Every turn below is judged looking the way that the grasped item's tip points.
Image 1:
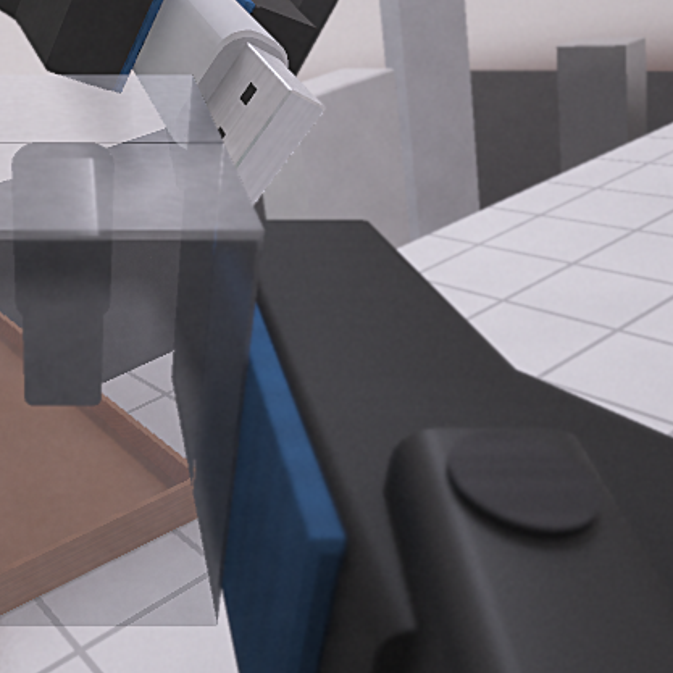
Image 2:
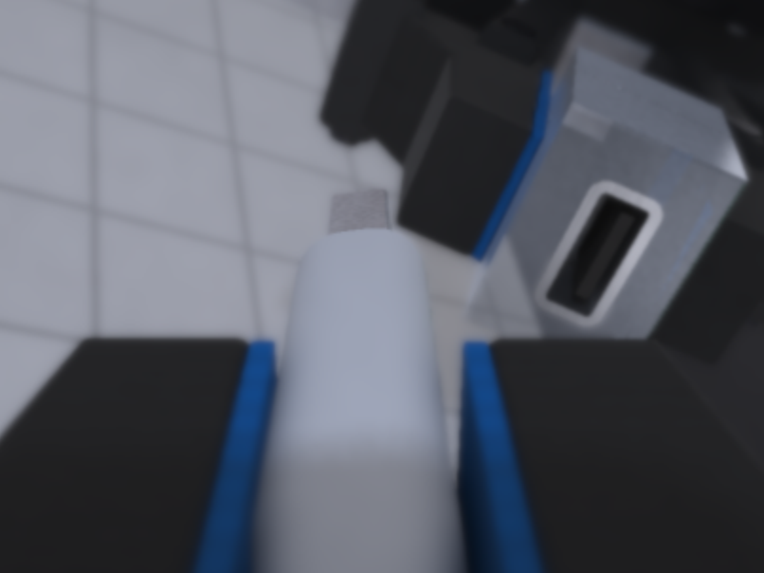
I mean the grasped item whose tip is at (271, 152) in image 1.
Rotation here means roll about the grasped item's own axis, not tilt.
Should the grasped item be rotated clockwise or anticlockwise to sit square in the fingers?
Clockwise

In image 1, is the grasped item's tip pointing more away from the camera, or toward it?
Toward
